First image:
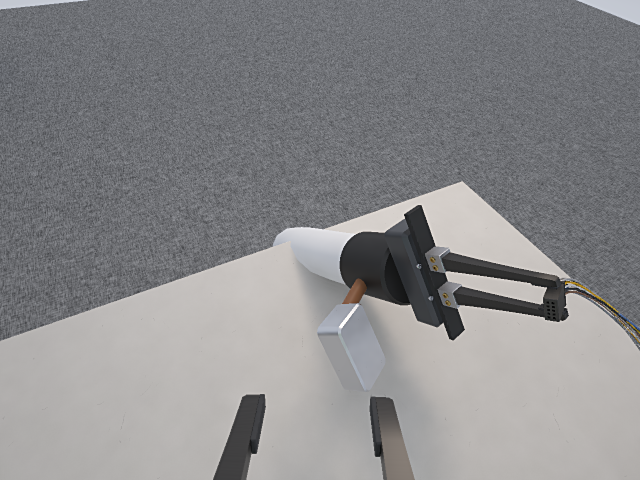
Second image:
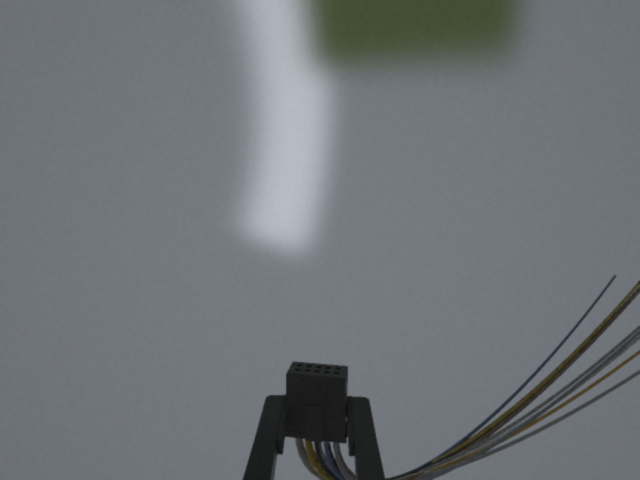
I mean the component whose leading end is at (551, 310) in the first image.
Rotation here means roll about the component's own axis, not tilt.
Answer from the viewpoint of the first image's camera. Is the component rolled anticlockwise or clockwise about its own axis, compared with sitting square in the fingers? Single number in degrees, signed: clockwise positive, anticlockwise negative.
7.5
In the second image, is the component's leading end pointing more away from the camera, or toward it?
Toward
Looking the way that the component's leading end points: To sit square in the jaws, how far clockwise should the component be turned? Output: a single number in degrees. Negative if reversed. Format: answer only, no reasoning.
7.5
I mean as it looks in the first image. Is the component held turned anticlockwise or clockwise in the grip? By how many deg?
Clockwise, 7.5°
